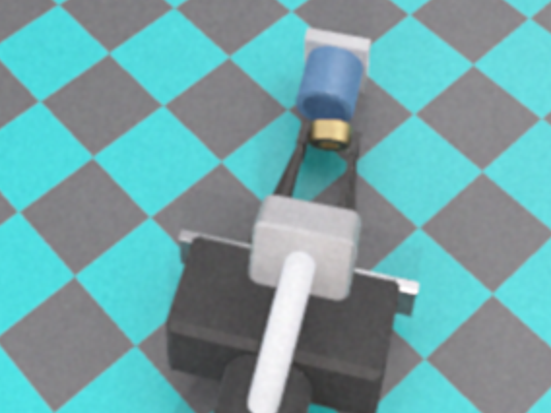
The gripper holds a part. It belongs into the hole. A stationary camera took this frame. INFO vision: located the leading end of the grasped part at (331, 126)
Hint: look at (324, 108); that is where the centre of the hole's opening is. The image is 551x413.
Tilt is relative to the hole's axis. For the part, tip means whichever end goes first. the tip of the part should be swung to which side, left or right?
right
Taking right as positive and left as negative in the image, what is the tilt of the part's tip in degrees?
-8°
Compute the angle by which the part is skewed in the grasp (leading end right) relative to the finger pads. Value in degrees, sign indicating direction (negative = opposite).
-7
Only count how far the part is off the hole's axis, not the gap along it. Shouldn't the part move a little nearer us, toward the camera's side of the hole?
Yes
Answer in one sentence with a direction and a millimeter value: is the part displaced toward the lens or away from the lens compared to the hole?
It is displaced 7 mm away from the lens.
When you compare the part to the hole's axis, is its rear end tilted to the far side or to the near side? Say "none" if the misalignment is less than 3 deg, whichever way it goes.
far side
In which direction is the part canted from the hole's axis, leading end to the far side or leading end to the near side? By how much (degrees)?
near side, 14 deg
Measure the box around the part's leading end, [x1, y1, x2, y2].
[309, 119, 352, 133]
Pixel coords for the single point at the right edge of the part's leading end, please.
(352, 129)
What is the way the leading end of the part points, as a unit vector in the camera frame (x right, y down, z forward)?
[0.12, -0.90, 0.42]
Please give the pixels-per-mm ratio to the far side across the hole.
1.0
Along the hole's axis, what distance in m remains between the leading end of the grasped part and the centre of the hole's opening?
0.006 m
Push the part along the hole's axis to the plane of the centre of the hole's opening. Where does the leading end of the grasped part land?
(333, 118)
